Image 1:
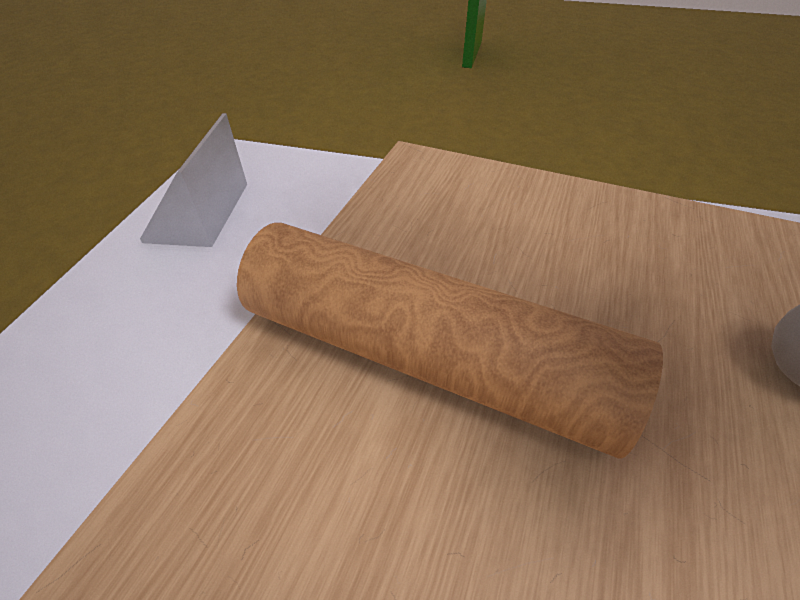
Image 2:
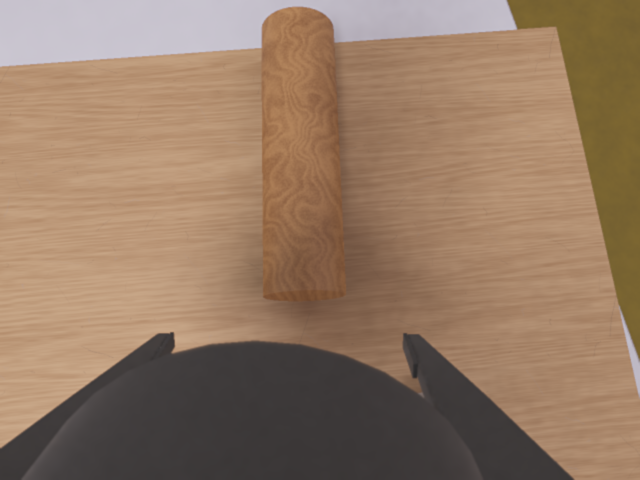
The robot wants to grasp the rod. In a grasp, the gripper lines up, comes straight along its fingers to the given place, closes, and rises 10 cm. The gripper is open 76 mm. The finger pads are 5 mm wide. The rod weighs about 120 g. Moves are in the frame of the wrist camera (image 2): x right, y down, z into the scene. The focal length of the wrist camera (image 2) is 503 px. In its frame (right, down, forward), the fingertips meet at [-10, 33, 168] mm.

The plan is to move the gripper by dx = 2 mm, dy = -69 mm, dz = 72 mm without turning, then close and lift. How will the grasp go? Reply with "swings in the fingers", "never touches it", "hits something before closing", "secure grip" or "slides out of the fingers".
never touches it
